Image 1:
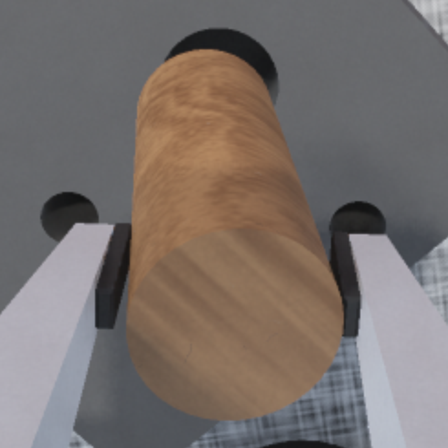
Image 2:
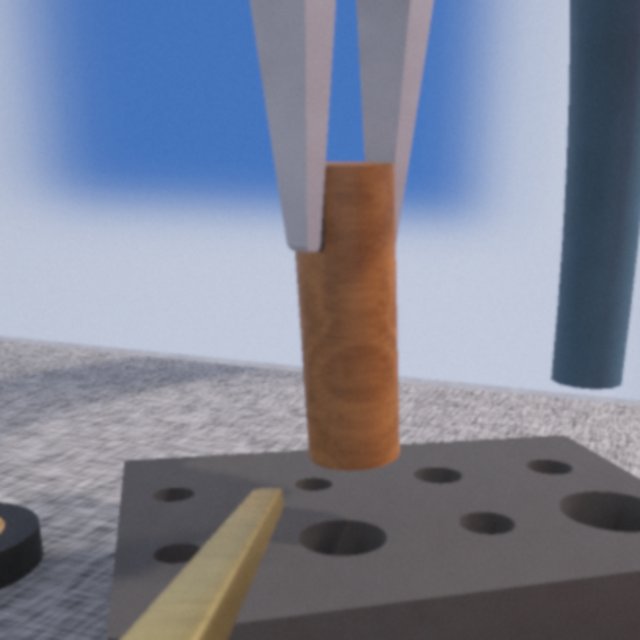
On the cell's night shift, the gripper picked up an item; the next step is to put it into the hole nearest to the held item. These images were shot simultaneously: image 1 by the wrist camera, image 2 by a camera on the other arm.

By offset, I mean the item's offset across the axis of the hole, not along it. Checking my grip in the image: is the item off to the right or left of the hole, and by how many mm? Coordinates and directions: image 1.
Left, 2.0 mm
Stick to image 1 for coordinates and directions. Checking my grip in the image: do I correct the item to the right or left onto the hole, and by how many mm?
Right, 2.0 mm
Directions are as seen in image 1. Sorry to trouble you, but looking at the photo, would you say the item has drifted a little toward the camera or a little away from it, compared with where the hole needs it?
toward
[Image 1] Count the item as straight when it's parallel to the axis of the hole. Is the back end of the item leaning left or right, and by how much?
Right, 5°
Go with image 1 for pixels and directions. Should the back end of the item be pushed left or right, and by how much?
Left, 5°
